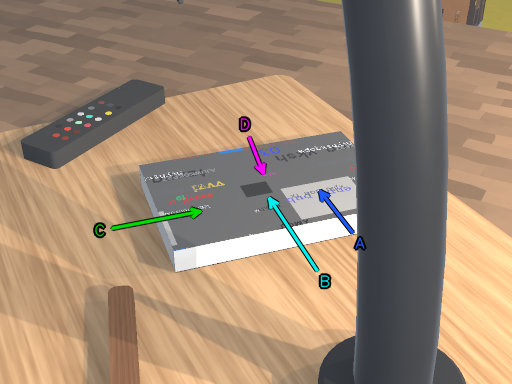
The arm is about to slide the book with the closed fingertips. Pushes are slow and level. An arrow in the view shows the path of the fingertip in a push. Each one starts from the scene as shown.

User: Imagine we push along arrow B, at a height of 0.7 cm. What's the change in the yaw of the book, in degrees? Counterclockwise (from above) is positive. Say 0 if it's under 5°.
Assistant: 0

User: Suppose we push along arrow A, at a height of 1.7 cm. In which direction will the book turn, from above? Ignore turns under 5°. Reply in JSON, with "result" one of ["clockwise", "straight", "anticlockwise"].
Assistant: {"result": "anticlockwise"}
